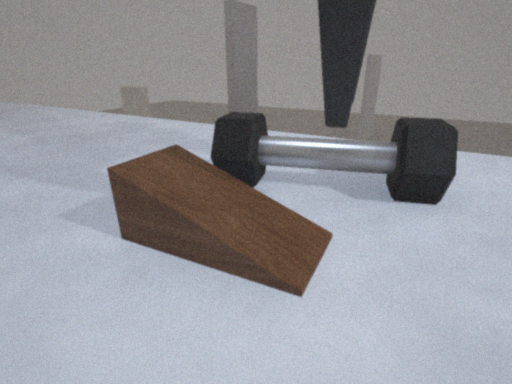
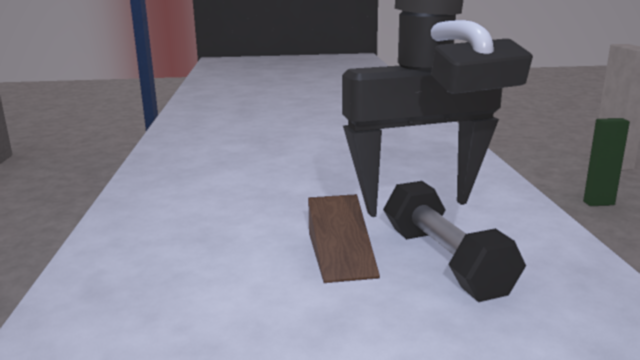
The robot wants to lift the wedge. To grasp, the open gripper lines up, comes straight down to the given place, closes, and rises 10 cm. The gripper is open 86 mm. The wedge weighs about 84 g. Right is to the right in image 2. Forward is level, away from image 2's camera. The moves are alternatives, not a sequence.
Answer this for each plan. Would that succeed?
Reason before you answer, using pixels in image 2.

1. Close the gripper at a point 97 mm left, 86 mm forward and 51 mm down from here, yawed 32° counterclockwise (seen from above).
Open fingertips: (287, 235) and (339, 209)
Their height above the table: 14 mm
Way in: clear.
The fingers overlap it by 29 mm from their tips.
They meet a corner or a slope.
That's too steep for friction to hold.
Answer: No.

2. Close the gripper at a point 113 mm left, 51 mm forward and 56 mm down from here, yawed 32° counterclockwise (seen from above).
Open fingertips: (270, 255) and (326, 226)
Their height above the table: 9 mm
Way in: a finger hits the wedge at (325, 196).
Answer: No.
